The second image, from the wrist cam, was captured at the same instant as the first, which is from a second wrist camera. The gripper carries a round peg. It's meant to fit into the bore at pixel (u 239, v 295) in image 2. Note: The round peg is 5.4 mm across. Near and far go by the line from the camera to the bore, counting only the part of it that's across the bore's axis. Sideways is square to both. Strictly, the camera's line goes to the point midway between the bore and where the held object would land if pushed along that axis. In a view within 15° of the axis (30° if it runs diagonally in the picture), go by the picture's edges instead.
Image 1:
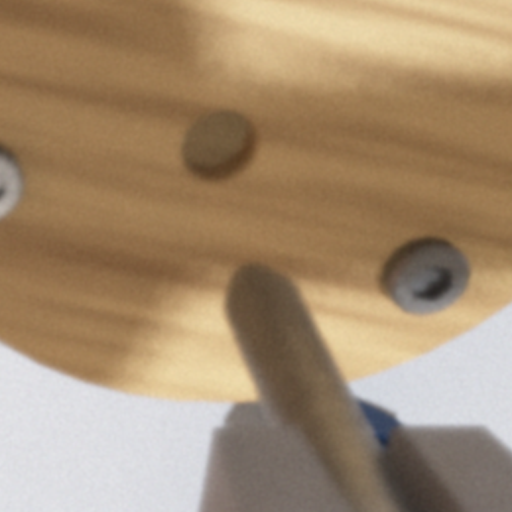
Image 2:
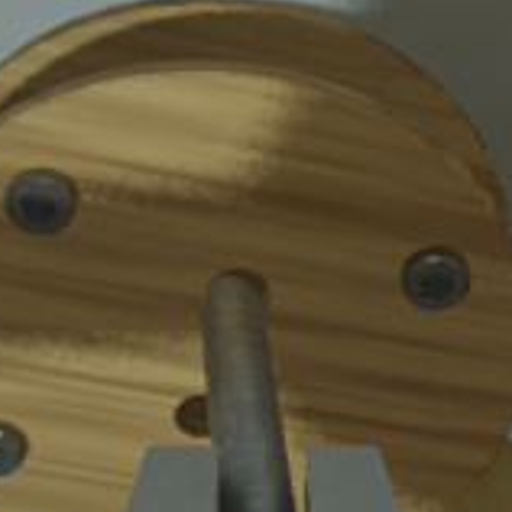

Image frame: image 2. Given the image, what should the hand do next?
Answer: Tilt the round peg's back end 6° left, pivoting on its leading end. Move the round peg 1 mm right and 7 mm to the far side. Then push it straight in.
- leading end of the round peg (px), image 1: [251, 282]
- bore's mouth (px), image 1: [220, 146]
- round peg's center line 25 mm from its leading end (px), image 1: [348, 491]
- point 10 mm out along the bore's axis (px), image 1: [264, 206]
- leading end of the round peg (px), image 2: [228, 290]
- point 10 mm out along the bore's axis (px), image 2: [237, 366]
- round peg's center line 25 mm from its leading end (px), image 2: [257, 511]
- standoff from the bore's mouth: 8 mm
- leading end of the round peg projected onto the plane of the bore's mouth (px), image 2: [230, 233]
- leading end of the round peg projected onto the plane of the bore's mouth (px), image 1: [215, 228]
